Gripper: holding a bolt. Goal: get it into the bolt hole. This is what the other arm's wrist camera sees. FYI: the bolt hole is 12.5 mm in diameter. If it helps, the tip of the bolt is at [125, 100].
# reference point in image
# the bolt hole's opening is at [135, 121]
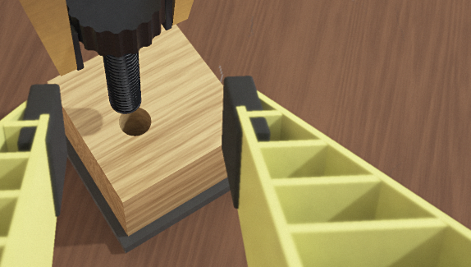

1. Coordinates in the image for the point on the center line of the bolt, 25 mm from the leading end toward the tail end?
[121, 64]

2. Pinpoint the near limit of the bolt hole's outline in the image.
[136, 136]

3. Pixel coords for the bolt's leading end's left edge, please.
[109, 102]

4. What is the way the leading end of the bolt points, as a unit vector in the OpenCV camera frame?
[0.02, 0.47, 0.88]

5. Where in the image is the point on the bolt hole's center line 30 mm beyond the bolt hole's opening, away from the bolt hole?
[131, 82]

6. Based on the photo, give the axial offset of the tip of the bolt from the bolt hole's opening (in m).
0.0169

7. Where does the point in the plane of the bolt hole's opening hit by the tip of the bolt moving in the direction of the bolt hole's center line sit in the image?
[127, 121]
